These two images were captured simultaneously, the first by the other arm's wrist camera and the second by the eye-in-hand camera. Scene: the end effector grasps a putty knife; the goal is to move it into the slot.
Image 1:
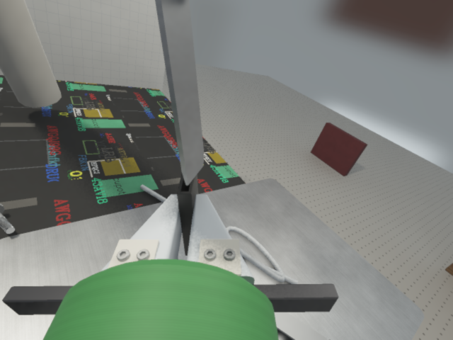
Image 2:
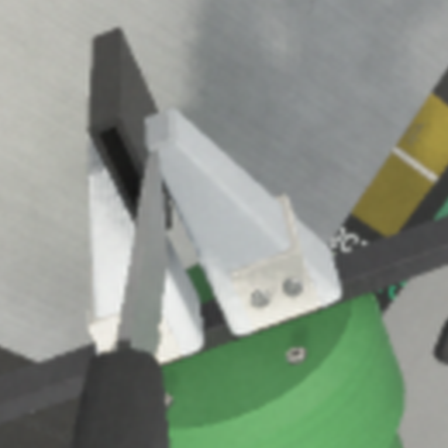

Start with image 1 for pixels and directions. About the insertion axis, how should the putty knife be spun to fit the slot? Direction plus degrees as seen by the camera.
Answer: CCW 18°

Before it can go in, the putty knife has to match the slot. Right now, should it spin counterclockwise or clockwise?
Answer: counterclockwise

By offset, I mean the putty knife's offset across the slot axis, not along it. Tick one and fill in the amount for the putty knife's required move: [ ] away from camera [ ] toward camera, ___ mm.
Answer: Away from camera, 4 mm

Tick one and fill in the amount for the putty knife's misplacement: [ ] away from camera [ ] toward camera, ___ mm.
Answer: Toward camera, 4 mm

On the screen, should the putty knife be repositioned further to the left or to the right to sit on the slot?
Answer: It should be repositioned further to the left.

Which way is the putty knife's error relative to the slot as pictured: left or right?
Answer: Right

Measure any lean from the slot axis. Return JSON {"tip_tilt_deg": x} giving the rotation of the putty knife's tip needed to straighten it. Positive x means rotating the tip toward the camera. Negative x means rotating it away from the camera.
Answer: {"tip_tilt_deg": -5}

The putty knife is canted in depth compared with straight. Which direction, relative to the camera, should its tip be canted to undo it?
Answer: Away from the camera

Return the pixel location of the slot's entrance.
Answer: (187, 177)

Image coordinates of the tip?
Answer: (195, 174)

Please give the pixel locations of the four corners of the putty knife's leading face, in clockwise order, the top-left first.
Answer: (201, 165), (203, 165), (188, 185), (185, 185)

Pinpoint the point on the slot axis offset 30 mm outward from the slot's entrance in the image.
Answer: (182, 125)

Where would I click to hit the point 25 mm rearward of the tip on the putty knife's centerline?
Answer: (189, 128)

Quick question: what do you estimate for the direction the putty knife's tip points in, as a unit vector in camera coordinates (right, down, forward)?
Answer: [0.04, 0.87, 0.50]

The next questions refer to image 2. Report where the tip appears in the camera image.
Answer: (160, 196)

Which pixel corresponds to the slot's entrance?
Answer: (131, 180)

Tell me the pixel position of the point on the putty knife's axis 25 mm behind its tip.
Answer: (152, 253)

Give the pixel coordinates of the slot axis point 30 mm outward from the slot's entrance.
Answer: (132, 255)

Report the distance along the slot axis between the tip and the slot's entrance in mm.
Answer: 4 mm

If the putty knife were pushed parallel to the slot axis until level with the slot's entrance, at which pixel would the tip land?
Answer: (159, 186)

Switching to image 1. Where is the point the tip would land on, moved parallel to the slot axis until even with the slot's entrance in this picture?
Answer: (195, 181)

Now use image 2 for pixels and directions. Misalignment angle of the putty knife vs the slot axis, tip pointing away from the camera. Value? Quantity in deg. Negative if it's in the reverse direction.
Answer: 3

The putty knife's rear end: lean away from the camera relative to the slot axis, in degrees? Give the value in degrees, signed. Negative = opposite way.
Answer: -3
